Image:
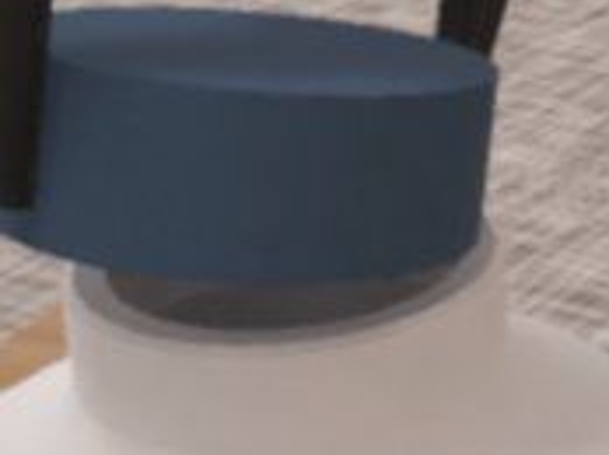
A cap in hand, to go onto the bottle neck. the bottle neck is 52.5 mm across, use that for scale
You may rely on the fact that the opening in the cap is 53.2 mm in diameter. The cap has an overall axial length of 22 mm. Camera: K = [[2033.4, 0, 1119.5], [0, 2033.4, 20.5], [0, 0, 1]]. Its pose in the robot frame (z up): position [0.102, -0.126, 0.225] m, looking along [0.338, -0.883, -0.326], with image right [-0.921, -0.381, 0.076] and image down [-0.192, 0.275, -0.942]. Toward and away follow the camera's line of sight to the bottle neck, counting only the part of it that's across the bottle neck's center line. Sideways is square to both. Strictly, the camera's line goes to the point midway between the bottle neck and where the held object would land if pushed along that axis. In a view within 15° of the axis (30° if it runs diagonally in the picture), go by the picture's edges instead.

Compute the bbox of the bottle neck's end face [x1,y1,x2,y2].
[72, 172, 496, 345]

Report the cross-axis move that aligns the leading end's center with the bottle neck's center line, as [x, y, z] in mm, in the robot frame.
[-0.9, -6.5, 0.0]

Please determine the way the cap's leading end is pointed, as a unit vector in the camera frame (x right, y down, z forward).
[-0.15, 0.98, 0.11]

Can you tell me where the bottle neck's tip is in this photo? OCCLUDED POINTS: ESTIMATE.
(291, 251)

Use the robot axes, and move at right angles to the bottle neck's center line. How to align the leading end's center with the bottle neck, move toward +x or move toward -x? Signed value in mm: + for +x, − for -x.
-0.9

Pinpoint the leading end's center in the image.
(244, 221)

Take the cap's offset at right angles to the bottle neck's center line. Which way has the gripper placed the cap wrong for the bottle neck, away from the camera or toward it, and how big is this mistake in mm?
Toward the camera, 3.9 mm.

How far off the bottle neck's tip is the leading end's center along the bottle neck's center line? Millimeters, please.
6.5 mm

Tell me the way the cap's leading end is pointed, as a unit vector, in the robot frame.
[-0.01, 0.23, -0.97]

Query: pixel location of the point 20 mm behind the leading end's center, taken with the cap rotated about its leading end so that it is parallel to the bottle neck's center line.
(233, 71)

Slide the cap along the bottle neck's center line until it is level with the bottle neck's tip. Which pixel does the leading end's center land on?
(247, 268)

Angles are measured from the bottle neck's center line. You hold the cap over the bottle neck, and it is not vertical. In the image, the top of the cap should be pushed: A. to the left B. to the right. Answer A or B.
A

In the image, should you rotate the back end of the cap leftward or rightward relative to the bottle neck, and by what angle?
Leftward, 8.8°

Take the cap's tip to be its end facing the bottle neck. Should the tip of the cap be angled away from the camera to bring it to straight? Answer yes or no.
yes

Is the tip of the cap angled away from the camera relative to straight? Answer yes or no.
no
